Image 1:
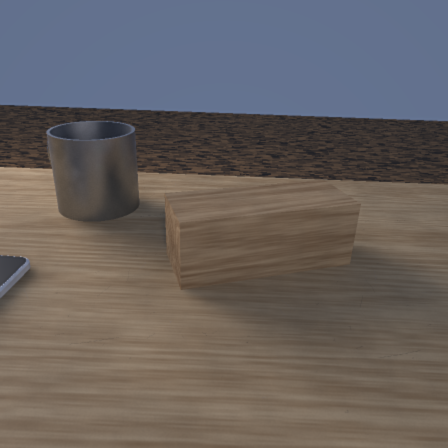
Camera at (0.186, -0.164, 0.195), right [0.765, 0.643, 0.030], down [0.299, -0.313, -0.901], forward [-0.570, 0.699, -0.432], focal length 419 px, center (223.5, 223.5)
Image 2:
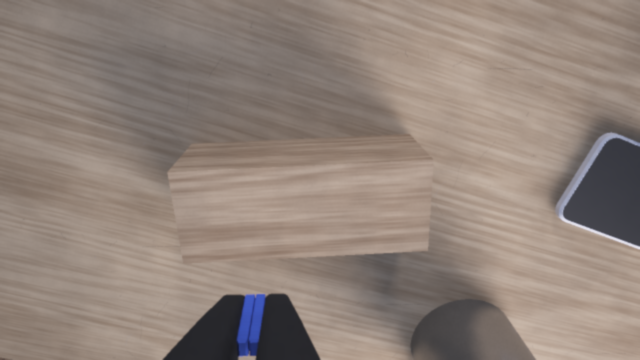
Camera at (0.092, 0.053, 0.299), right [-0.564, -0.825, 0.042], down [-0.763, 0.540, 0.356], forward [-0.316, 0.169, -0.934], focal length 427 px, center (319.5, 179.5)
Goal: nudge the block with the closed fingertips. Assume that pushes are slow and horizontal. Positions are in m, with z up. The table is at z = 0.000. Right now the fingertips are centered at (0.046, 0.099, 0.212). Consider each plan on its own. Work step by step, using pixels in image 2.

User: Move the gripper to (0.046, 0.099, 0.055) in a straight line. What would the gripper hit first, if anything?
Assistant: Path of the gripper's tip: (256, 300) to (282, 134)
Height above the table: 0.212 m to 0.055 m
Nothing is in the way.
Answer: Nothing

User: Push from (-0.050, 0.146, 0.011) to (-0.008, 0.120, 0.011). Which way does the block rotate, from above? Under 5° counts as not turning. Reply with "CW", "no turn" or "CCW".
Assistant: Center of mass: (303, 194)
Path: (308, 253) to (305, 194)
Looking along the push, its line passes 0.001 m right of the center of mass.
That leaves almost no lever to turn it.
Answer: no turn

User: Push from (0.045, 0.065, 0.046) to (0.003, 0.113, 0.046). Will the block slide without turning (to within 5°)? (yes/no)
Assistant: Center of mass: (303, 194)
Path: (330, 100) to (305, 196)
Looking along the push, its line passes 0.001 m right of the center of mass.
That leaves almost no lever to turn it.
Answer: yes
